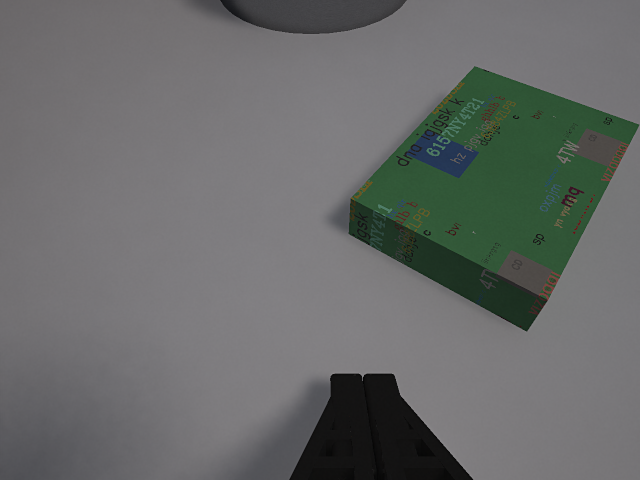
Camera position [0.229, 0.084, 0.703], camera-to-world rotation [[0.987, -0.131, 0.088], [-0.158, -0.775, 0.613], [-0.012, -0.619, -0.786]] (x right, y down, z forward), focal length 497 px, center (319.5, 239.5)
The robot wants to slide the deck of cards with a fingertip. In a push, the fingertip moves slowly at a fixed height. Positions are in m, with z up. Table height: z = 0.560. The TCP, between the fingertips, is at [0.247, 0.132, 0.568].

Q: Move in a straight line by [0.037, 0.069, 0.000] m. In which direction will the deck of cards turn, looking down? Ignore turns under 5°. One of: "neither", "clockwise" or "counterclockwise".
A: clockwise

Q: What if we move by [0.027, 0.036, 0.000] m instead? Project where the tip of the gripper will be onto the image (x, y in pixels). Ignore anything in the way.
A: [420, 277]

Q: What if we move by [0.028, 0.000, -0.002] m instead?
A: [458, 383]

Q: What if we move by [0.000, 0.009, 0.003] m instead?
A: [356, 364]

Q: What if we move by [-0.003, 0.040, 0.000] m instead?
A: [325, 278]
